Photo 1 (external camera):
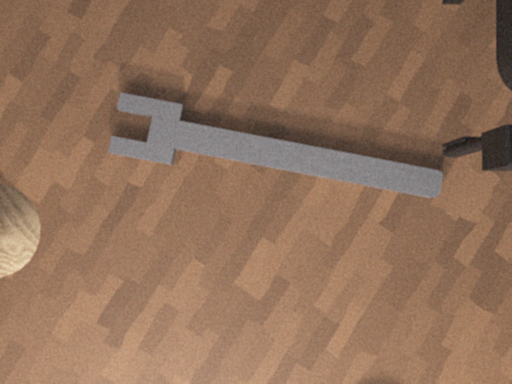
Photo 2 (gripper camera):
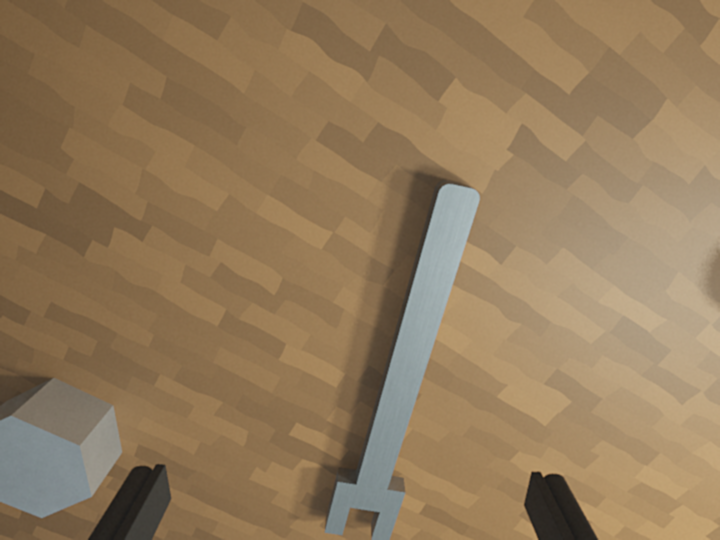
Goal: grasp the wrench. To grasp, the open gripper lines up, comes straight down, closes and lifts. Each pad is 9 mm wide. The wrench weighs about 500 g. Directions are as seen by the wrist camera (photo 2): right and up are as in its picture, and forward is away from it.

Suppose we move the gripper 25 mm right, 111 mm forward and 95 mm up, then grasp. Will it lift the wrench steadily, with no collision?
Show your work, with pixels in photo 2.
Open fingertips: [333, 153] and [485, 157]
Their height above the table: 11 mm
Way in: clear.
Between the pads: nothing. They close 8 mm to the side of it.
Answer: No
